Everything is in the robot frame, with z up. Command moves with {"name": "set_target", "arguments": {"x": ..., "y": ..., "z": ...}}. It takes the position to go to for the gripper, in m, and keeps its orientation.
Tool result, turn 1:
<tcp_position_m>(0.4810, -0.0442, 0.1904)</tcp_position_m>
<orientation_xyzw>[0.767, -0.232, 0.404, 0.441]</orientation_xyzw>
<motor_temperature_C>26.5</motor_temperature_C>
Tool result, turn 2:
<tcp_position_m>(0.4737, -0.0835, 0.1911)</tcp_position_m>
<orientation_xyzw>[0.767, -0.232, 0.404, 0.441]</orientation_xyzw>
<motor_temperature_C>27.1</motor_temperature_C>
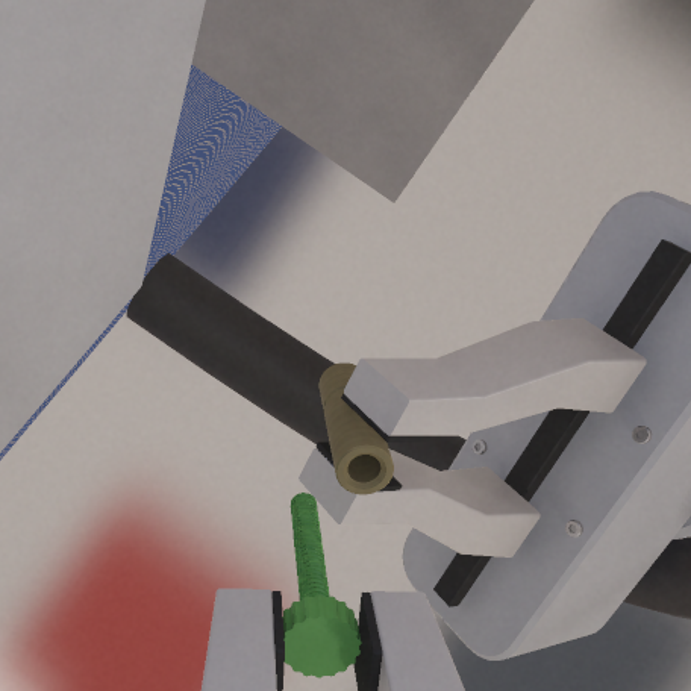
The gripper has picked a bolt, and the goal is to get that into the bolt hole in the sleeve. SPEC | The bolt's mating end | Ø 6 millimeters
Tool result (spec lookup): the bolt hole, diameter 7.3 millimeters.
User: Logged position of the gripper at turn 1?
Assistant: (0.4810, -0.0442, 0.1904)

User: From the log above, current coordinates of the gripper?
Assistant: (0.4737, -0.0835, 0.1911)
